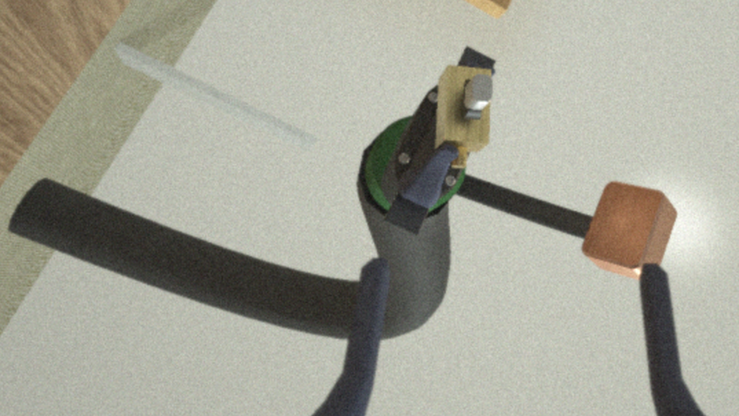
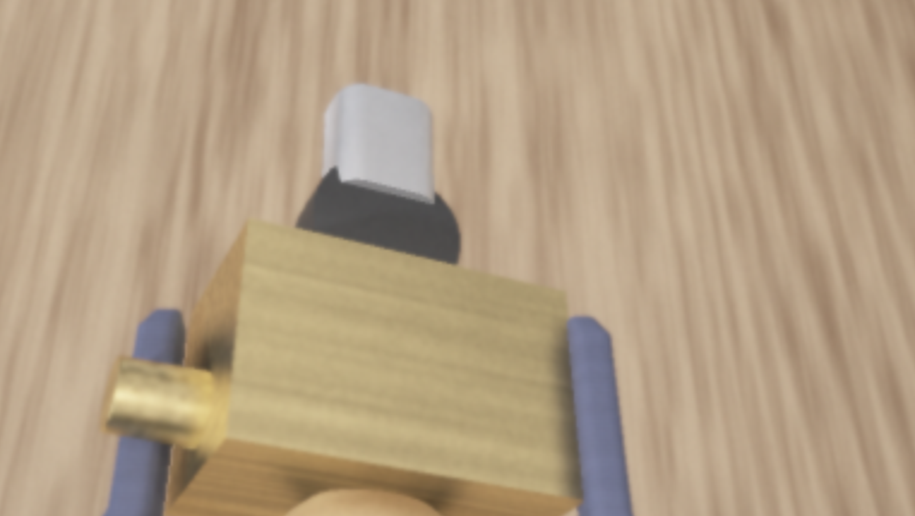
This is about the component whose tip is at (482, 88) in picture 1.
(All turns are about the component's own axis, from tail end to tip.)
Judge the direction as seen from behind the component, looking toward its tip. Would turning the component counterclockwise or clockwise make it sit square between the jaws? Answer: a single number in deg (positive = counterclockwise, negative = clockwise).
22

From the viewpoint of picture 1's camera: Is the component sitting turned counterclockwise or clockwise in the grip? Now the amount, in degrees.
counterclockwise, 22°
